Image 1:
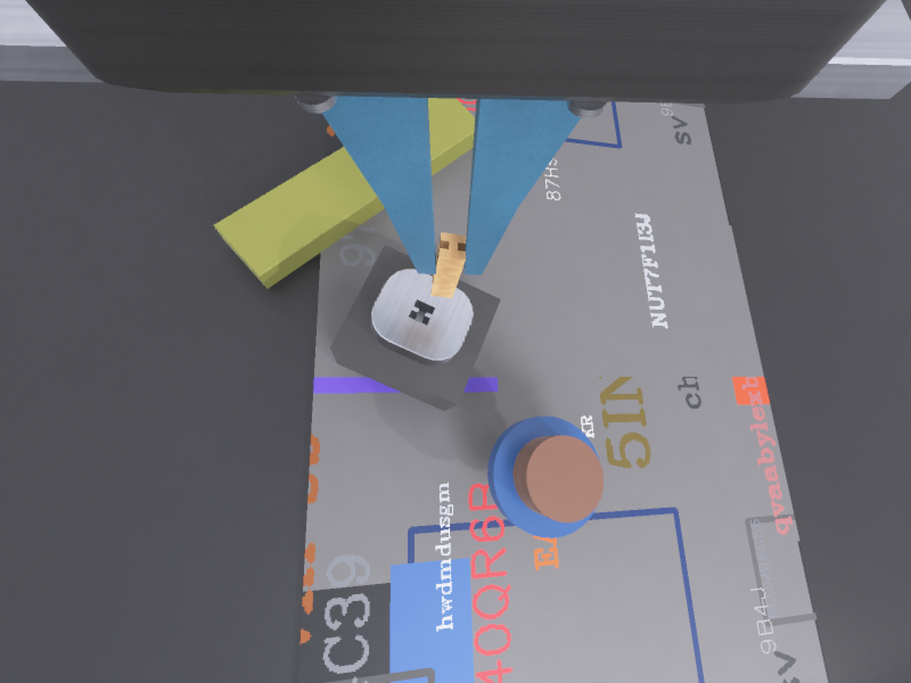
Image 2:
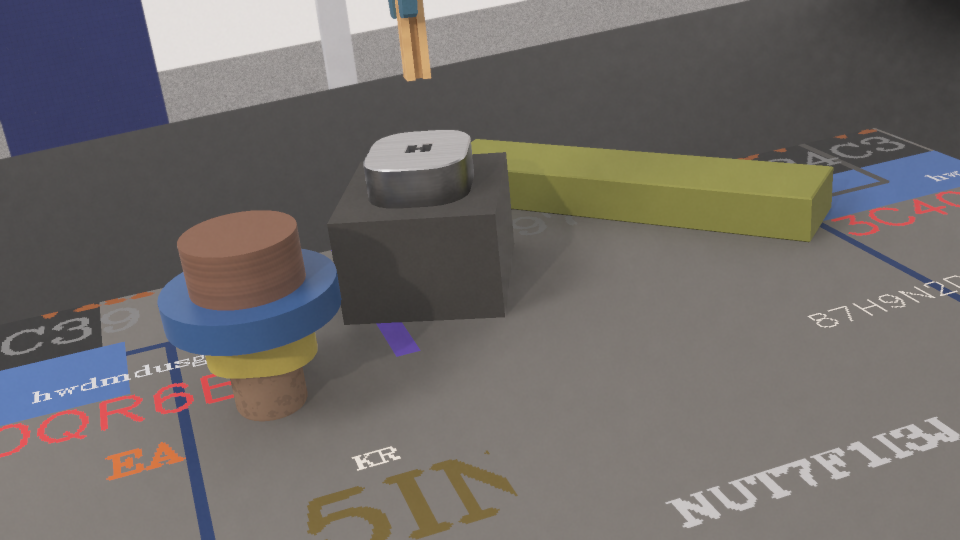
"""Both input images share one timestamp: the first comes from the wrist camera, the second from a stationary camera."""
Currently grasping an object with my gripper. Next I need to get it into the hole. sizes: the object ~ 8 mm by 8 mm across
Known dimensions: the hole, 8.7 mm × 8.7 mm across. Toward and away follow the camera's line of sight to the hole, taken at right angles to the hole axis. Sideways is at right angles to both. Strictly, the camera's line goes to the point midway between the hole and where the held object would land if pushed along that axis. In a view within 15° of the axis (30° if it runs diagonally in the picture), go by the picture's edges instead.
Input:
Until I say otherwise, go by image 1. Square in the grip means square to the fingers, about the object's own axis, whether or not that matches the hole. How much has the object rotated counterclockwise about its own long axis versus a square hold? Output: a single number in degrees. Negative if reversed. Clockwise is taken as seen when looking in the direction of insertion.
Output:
-4
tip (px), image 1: x=442, y=287
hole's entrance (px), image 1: x=422, y=311
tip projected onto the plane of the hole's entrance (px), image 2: x=426, y=150

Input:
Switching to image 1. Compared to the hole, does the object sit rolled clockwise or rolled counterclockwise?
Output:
counterclockwise

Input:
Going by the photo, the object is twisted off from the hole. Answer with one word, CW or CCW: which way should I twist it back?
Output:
CW
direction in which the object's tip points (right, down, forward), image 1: [-0.14, 0.27, 0.95]

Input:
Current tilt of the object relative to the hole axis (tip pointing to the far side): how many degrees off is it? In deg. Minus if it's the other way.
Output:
0
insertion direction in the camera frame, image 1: [-0.20, 0.24, 0.95]
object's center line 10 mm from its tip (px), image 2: x=414, y=47

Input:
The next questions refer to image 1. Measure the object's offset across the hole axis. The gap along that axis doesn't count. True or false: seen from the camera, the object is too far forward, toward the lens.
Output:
False

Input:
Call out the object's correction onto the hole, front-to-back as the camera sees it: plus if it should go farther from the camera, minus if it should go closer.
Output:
-3.1 mm
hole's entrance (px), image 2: x=418, y=147
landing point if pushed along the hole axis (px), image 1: x=432, y=308
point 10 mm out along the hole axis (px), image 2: x=414, y=120
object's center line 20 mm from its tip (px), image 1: x=448, y=262
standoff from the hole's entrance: 25.6 mm
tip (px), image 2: x=417, y=77

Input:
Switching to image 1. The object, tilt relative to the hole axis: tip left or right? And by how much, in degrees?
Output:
4 deg right

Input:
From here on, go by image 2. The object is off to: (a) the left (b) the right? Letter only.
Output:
b

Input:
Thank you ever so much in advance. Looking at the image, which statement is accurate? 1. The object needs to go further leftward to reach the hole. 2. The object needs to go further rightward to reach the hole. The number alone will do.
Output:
1
